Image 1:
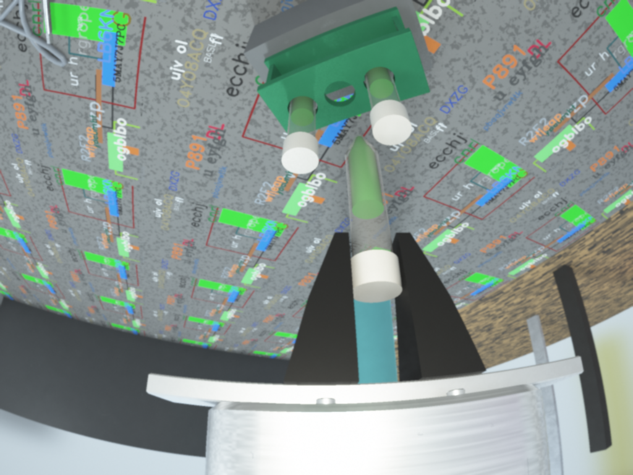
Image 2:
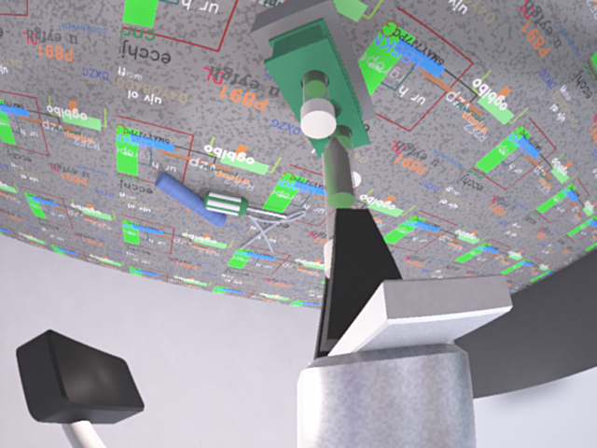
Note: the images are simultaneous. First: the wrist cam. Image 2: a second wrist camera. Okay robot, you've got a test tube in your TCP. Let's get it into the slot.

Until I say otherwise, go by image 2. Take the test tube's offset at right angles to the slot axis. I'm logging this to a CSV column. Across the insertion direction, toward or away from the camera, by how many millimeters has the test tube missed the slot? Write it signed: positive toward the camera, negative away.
6.8

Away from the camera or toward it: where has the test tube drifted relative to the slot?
Toward it

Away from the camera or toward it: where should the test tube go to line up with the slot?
Away from it

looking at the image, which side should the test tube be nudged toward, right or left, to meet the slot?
left

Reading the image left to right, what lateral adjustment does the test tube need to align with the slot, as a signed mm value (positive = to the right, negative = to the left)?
-1.2 mm

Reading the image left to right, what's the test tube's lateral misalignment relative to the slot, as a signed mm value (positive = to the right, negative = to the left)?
+1.2 mm
